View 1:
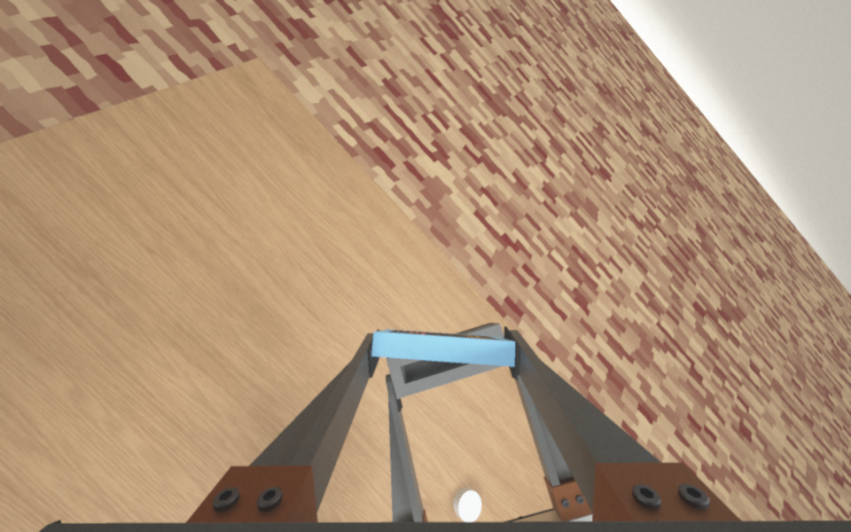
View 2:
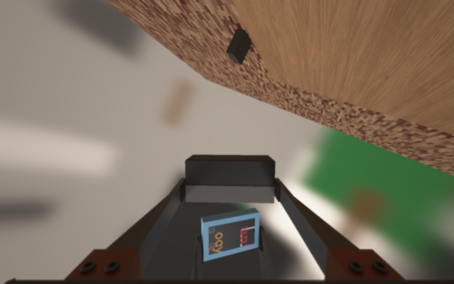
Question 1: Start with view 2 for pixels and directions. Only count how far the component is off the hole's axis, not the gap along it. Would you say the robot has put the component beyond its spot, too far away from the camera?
Yes
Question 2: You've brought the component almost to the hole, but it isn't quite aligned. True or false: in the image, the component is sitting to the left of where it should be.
False
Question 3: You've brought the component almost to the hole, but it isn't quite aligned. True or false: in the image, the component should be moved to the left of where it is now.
True
